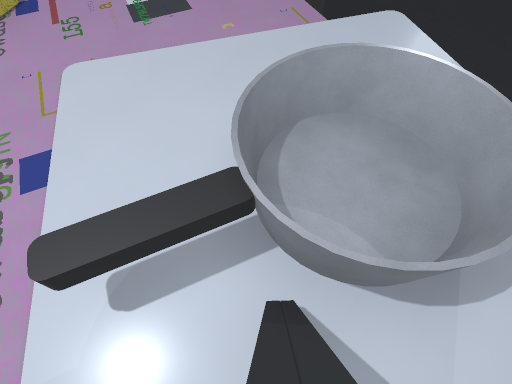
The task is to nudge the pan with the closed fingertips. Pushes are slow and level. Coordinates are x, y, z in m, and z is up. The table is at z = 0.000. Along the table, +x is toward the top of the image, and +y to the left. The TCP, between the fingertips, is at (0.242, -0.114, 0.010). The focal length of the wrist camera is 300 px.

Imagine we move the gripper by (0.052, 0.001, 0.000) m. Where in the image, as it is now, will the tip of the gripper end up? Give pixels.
(275, 215)

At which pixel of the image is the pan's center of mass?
(353, 169)

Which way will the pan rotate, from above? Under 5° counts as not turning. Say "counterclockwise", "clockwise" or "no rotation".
clockwise

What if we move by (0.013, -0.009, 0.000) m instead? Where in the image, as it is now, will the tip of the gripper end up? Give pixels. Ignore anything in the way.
(295, 279)

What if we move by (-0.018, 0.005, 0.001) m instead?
(270, 343)
